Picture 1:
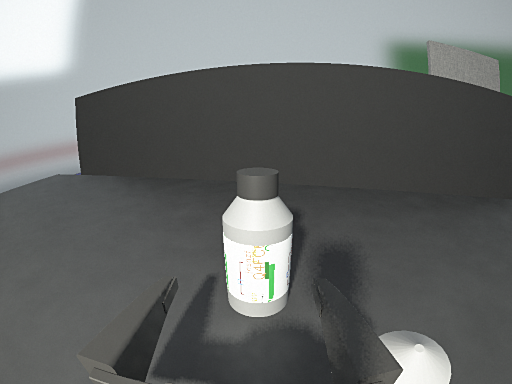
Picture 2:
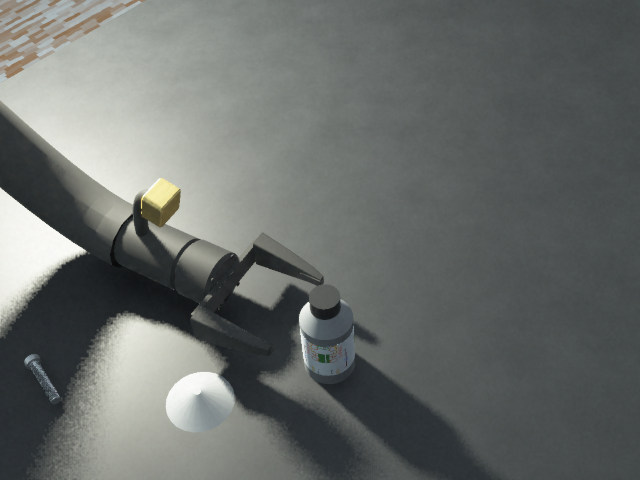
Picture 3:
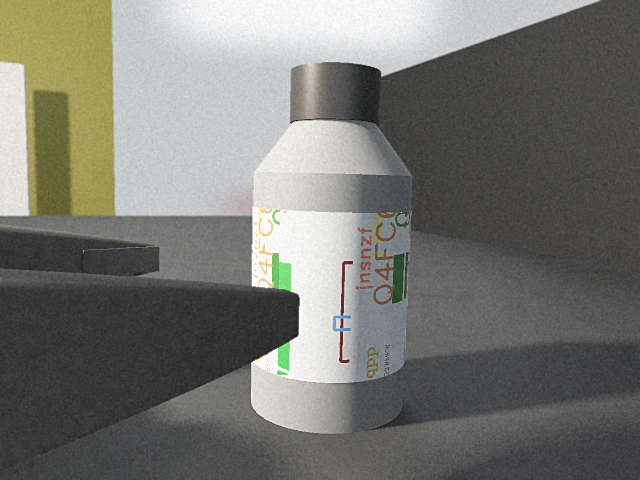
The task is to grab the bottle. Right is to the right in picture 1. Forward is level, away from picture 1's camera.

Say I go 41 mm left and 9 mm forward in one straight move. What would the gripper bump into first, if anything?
Nothing
